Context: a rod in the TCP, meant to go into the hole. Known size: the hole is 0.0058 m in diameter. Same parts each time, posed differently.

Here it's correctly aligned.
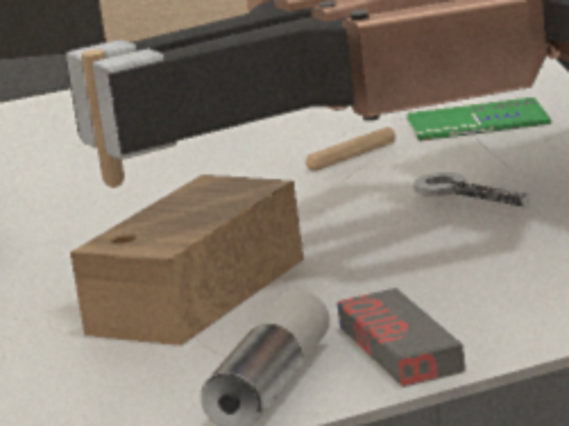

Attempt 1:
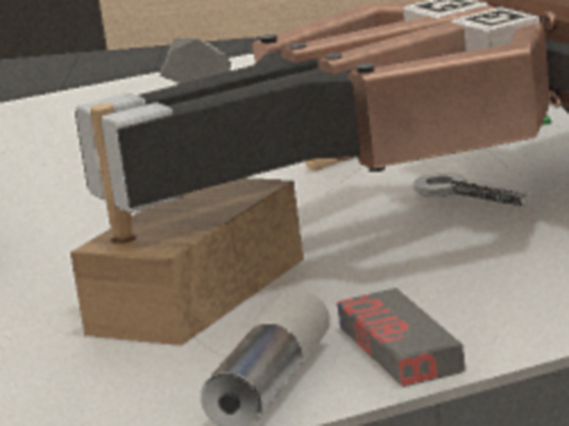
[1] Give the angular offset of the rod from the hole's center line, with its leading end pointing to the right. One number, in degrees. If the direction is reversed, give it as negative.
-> 0
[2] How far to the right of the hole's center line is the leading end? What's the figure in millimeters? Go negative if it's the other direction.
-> 0
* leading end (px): [123, 238]

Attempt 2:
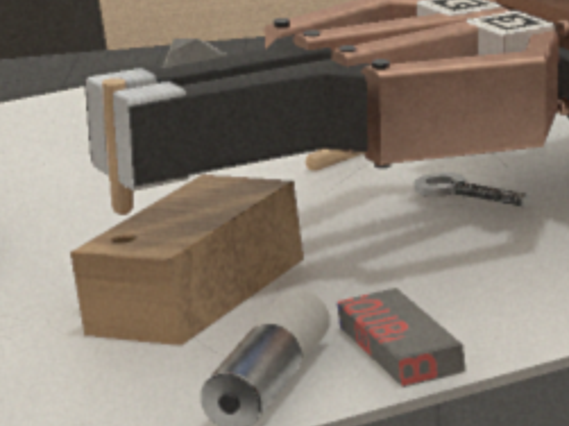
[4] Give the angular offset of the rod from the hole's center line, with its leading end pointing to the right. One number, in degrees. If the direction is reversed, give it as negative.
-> -5
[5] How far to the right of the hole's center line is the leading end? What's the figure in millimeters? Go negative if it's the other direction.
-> 1
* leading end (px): [123, 214]

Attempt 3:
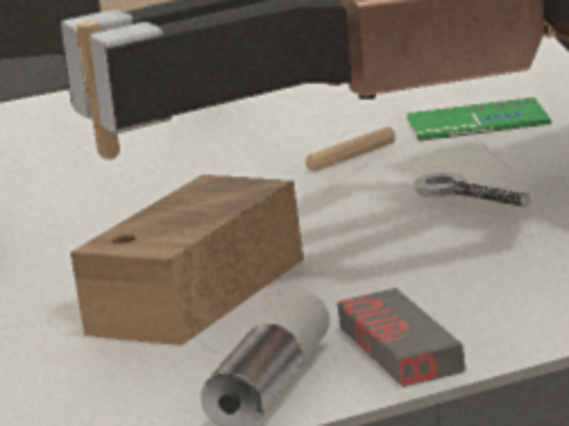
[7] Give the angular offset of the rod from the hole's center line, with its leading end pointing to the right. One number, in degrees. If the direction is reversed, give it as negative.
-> 0
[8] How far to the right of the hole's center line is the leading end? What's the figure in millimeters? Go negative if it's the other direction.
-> 0
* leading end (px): [110, 159]
